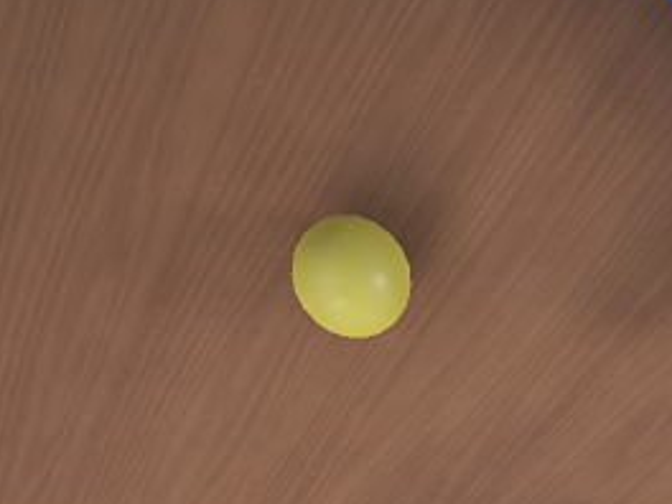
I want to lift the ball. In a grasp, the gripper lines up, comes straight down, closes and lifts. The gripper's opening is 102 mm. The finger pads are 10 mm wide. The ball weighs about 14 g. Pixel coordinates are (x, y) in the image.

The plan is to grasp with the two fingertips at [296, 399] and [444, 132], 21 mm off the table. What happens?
It's held firmly, and lifts cleanly.
